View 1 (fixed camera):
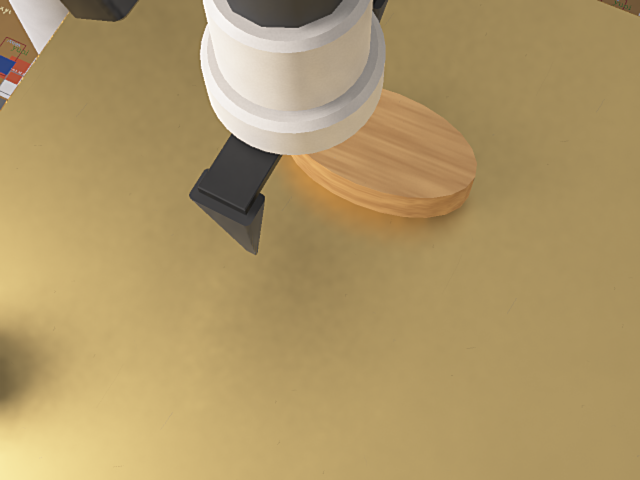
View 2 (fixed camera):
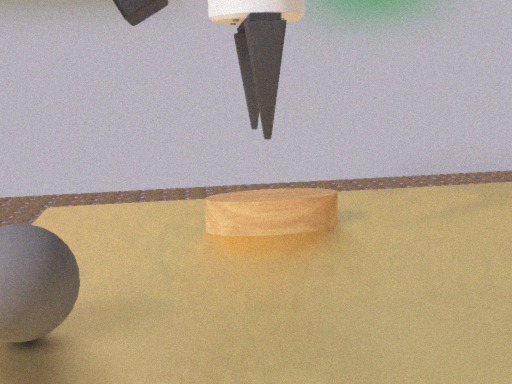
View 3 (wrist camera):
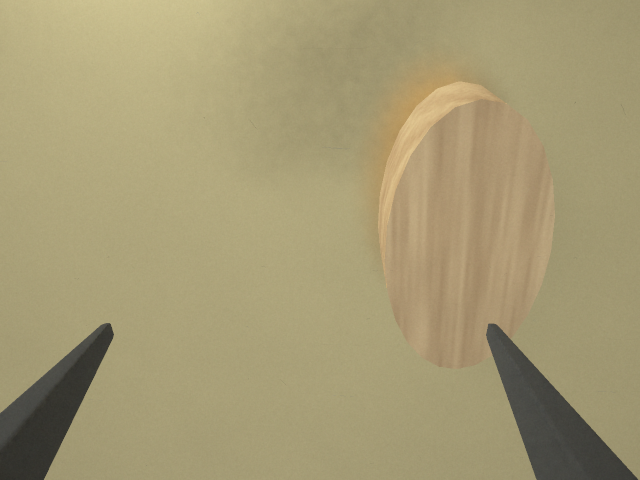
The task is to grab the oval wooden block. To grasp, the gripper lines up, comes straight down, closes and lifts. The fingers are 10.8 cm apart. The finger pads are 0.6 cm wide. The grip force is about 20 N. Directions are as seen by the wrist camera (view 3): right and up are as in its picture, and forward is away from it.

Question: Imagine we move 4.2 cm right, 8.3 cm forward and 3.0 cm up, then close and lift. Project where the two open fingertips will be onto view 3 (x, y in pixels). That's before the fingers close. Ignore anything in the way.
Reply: (280, 230) and (512, 229)

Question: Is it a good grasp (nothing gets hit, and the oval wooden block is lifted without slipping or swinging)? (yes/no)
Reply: no

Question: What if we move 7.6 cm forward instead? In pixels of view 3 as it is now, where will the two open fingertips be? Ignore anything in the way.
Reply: (187, 296) and (425, 296)
